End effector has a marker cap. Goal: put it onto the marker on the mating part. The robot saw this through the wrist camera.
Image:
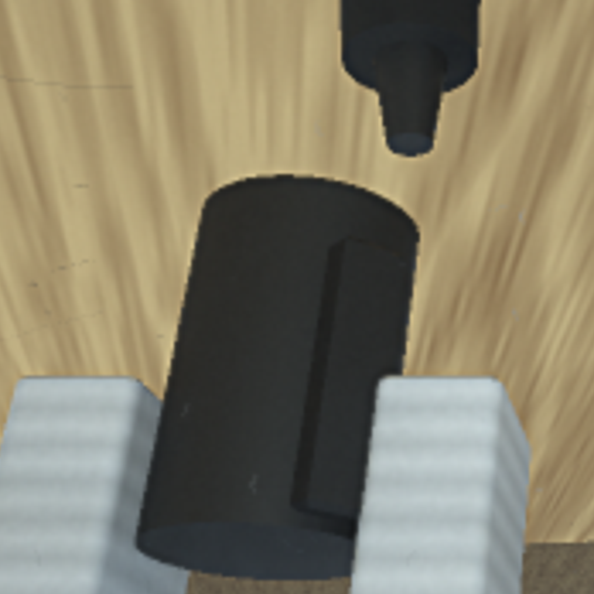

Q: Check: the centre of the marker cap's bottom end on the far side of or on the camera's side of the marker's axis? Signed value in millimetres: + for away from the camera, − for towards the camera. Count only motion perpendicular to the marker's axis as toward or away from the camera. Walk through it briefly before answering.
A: Leading end at (313, 223), marker at (410, 145)
Gap along the axis ≈ 11.9 mm
Pushed straight on, it lands at (318, 106)
Its miss has a component of 35.5 px towards the camera
Scale that way ≈ 5.7 px/mm
Offset = 35.5 / 5.7 = 6.2 mm
Answer: -6.2

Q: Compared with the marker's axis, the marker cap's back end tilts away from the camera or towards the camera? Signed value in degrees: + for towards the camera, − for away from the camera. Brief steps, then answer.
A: If it were straight, the marker cap would be seen about 62° from end-on
It's seen about 64° from end-on
Its back end leans 64 - 62 = 2° away from the camera, so its leading end points towards the camera
Answer: -2

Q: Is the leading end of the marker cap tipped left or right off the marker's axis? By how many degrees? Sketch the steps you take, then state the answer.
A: Leading end at (313, 223)
20 mm back along its center line: (276, 449)
If it were straight, that would be at (304, 447)
The difference has a component of 27.7 px left
At about 13.28 px/mm, that's 27.7 / 13.28 = 2.1 mm
Its back end leans asin(2.1 / 20) = 6° that way, so its leading end points right
Answer: Right, 6°

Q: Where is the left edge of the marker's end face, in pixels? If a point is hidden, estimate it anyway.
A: (386, 144)

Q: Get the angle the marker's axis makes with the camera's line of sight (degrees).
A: 59°

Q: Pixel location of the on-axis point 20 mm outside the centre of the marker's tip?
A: (409, 339)
